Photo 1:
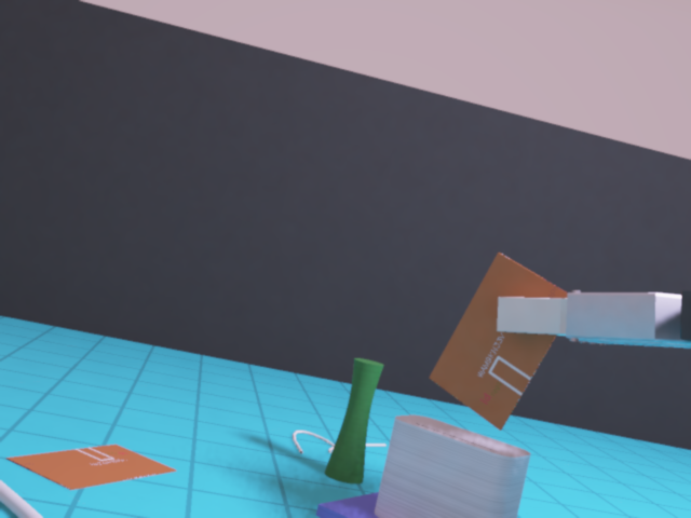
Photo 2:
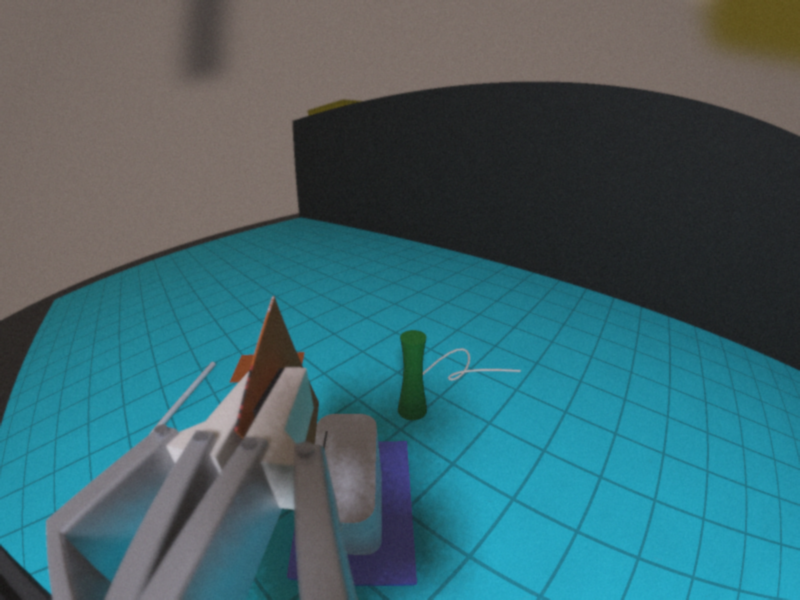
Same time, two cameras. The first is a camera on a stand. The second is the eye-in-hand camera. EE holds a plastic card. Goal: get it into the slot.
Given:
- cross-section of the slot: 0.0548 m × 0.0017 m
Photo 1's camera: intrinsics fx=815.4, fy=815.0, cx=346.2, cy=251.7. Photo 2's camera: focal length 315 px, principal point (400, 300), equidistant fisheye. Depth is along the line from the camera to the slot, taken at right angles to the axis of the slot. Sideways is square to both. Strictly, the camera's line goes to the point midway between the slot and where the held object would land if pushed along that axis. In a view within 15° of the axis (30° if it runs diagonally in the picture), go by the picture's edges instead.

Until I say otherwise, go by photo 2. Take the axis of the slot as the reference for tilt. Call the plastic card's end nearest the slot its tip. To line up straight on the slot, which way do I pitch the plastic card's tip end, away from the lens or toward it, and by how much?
Toward the lens, 17°
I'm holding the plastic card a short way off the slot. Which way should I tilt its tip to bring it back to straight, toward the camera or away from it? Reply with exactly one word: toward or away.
toward
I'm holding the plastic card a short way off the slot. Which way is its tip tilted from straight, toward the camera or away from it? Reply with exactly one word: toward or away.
away
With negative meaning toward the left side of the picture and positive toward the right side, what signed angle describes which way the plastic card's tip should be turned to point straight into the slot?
-7°
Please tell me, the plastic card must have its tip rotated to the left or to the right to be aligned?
To the left.
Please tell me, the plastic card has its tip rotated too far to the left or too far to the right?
Too far to the right.
